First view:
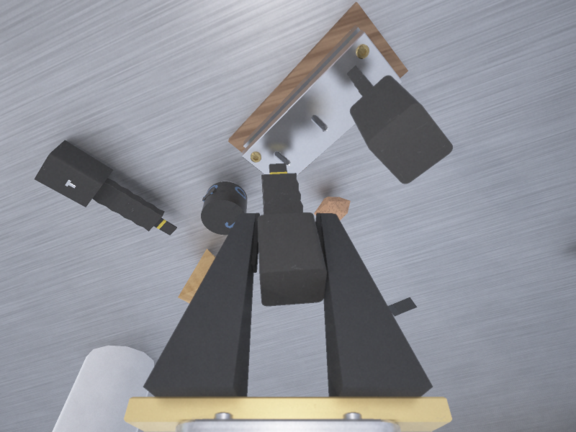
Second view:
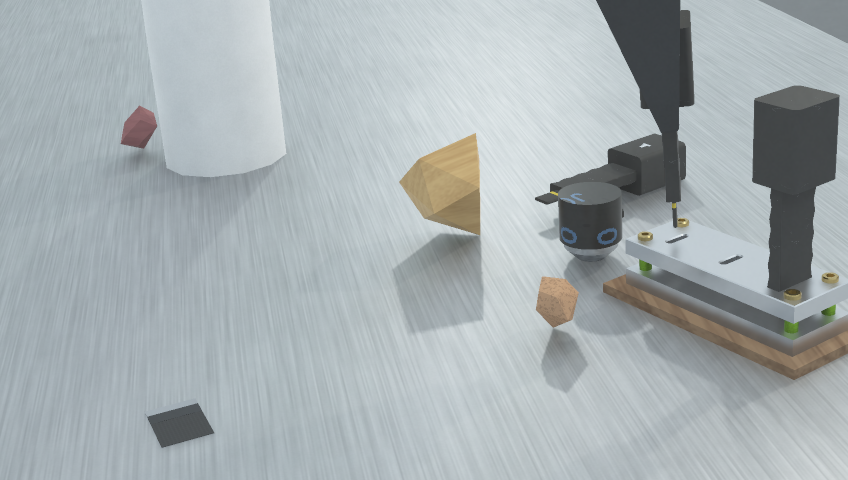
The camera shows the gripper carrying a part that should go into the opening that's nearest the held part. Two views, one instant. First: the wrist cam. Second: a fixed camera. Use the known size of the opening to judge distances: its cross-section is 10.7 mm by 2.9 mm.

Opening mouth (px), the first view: [282, 158]
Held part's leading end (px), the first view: [277, 164]
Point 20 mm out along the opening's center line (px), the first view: [283, 177]
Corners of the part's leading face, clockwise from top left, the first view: [269, 163], [285, 163], [285, 165], [269, 166]
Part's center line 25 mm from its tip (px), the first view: [280, 192]
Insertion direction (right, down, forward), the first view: [-0.05, -0.61, 0.79]
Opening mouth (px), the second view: [677, 238]
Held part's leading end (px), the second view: [675, 222]
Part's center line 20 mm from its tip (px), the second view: [672, 176]
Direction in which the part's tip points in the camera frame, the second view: [0.14, 0.90, 0.42]
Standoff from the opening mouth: 5.5 mm
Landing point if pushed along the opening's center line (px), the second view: [675, 235]
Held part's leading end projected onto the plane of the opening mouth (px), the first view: [277, 159]

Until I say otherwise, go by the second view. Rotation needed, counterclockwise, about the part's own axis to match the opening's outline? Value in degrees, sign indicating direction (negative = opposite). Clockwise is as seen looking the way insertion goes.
-45

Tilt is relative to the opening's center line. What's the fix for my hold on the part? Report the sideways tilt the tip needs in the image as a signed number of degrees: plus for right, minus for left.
-3°

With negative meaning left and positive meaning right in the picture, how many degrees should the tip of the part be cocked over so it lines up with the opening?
-3°

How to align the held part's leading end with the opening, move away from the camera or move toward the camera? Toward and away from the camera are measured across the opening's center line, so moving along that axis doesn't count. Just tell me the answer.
Toward

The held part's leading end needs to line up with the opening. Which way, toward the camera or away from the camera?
Toward

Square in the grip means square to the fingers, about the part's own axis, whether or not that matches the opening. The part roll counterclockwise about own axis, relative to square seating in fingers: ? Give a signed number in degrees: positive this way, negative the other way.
0

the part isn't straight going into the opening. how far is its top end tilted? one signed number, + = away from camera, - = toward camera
-3°
